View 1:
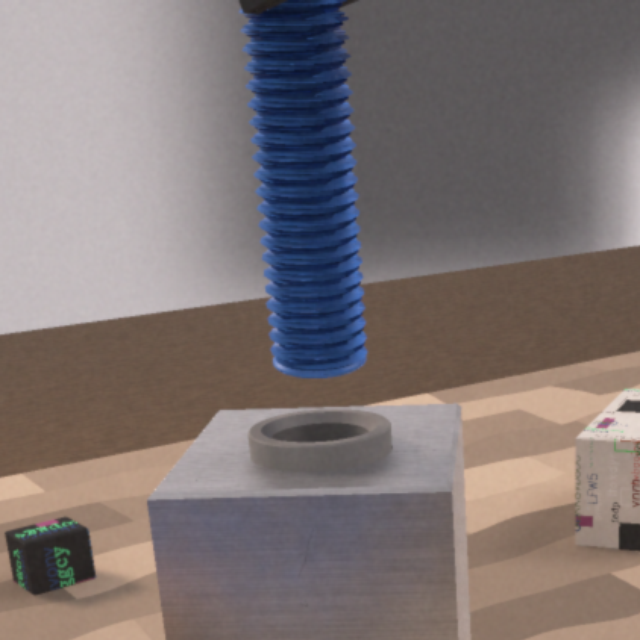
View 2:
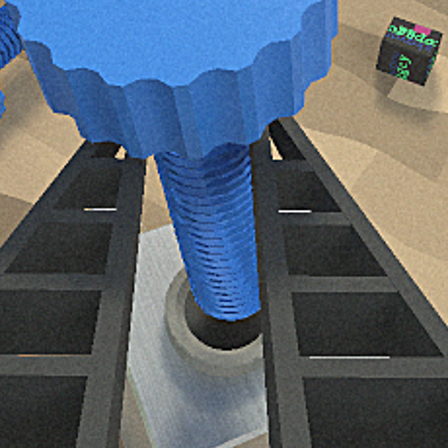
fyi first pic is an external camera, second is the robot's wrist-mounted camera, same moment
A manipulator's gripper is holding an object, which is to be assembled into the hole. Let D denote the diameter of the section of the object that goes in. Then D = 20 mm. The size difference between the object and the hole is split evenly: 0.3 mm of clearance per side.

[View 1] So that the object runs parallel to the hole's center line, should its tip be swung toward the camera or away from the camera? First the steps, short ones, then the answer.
If it were straight, the object would be seen about 78° from end-on
It's seen about 70° from end-on
Its top leans 78 - 70 = 8° toward the camera, so its tip points away from the camera
Answer: toward
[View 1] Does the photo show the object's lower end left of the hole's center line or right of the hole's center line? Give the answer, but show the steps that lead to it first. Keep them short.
Tip at (320, 362), hole at (319, 426)
Gap along the axis ≈ 13.4 mm
Pushed straight in, it lands at (325, 425)
Its miss has a component of 5.6 px right
Scale that way ≈ 4.78 px/mm
Offset = 5.6 / 4.78 = 1.2 mm
Answer: right
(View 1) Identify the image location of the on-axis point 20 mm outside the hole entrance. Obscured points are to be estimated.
(311, 331)
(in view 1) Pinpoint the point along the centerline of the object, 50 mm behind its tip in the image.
(301, 109)
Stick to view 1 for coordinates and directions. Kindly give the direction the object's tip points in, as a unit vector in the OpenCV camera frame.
[0.01, 0.87, 0.50]
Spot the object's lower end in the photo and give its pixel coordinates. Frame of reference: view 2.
(232, 280)
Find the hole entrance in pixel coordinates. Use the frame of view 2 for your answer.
(226, 305)
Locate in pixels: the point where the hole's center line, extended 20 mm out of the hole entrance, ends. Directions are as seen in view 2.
(229, 262)
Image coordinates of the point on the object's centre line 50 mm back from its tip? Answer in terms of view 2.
(210, 166)
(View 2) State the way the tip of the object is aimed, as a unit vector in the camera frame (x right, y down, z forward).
[0.09, 0.66, 0.74]
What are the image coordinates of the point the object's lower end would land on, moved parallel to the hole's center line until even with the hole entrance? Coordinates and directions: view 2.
(230, 308)
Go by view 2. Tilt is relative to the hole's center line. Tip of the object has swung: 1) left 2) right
2
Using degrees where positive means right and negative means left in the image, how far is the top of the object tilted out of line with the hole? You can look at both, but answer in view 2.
-7°
